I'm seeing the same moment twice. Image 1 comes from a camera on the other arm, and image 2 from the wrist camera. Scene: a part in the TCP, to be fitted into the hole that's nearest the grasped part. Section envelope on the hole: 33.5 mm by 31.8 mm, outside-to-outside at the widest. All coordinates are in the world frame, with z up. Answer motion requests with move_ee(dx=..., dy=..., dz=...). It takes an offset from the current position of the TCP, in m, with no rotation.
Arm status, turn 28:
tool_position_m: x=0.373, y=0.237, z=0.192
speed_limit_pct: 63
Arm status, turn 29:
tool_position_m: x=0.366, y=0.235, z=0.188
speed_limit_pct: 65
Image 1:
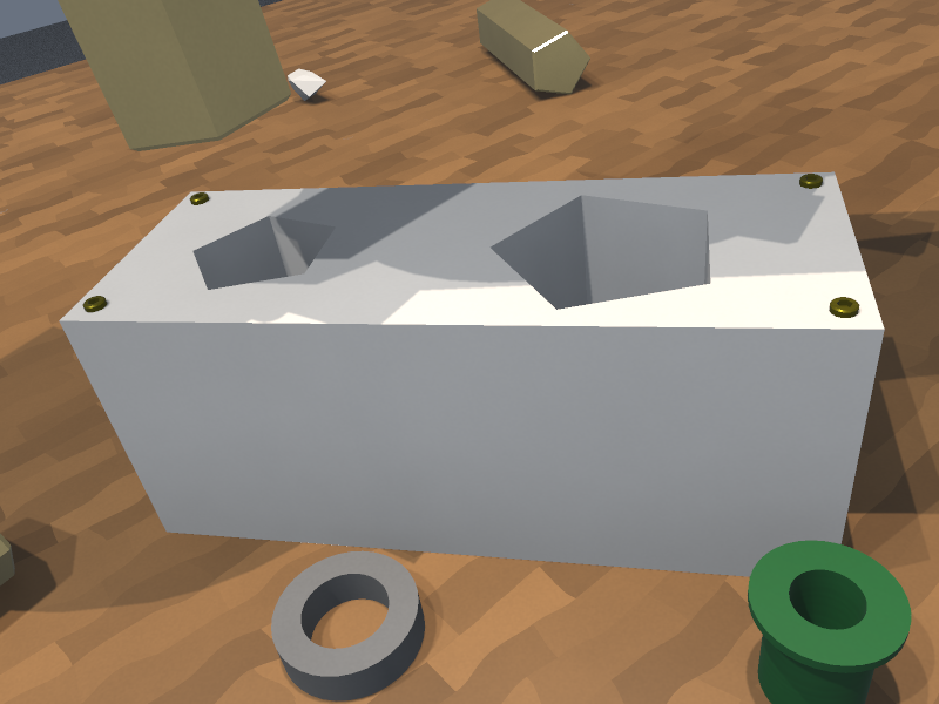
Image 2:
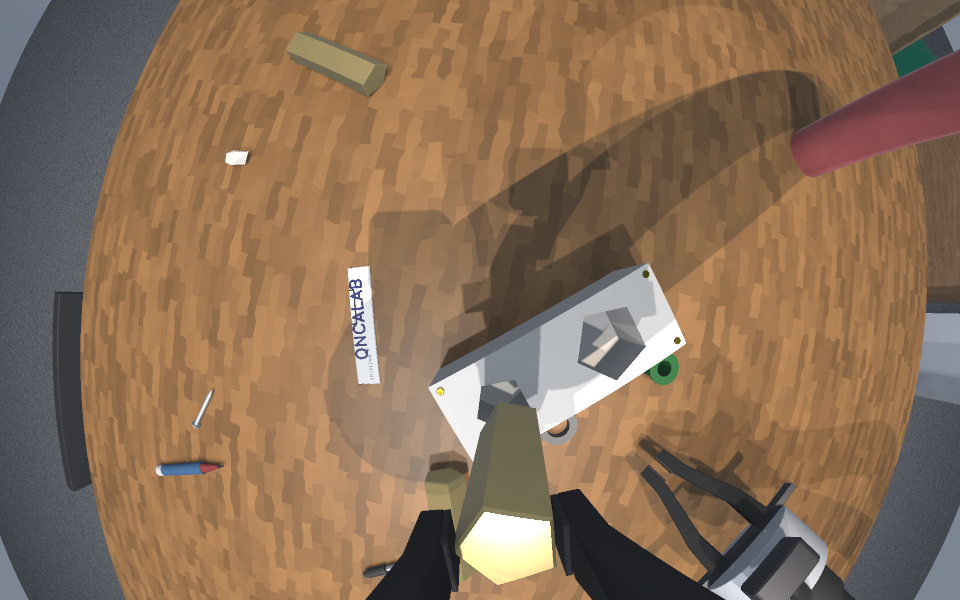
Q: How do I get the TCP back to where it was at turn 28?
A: move_ee(dx=0.007, dy=0.002, dz=0.004)

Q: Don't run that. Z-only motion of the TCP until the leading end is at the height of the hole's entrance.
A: move_ee(dx=0.000, dy=0.000, dz=-0.032)

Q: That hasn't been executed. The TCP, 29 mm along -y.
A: move_ee(dx=0.000, dy=-0.029, dz=0.000)
